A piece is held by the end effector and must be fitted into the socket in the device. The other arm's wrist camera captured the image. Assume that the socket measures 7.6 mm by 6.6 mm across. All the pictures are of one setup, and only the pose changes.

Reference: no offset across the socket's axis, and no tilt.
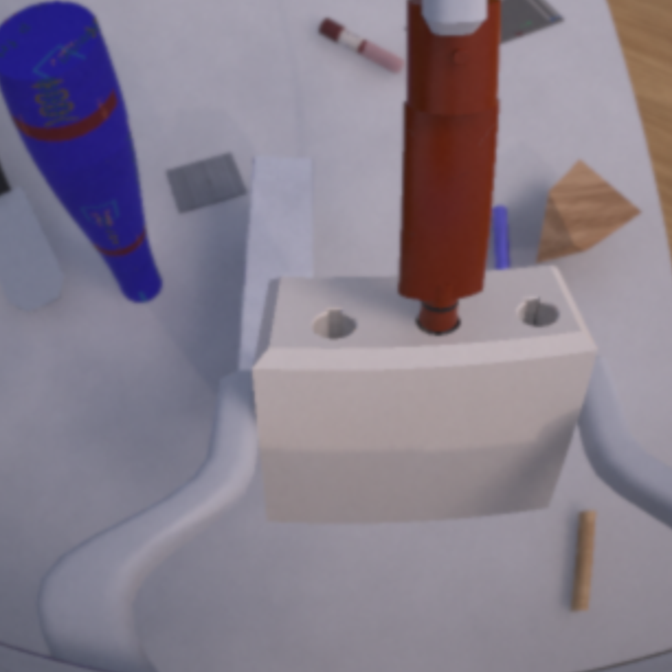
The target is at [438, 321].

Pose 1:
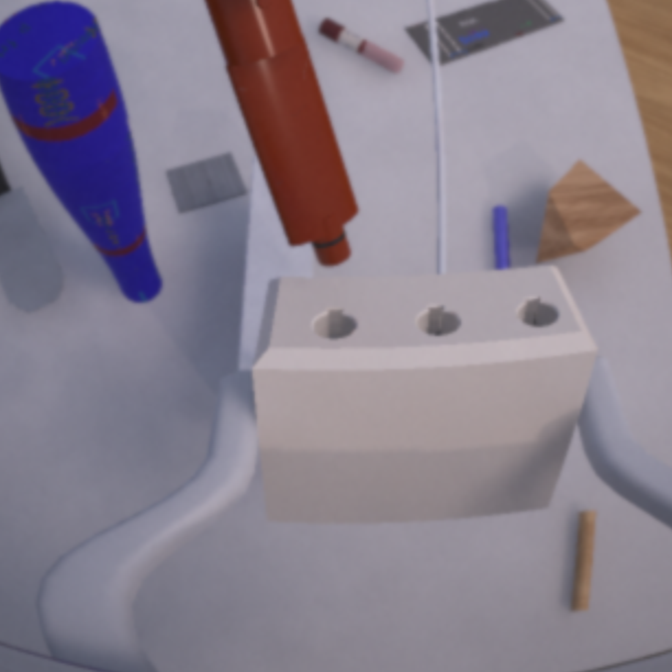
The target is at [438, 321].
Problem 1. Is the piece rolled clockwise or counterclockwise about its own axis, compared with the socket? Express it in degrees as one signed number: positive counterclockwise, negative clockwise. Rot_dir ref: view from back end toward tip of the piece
+31.5
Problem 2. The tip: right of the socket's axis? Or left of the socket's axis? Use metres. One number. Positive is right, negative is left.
-0.0170
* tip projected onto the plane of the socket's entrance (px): [335, 288]
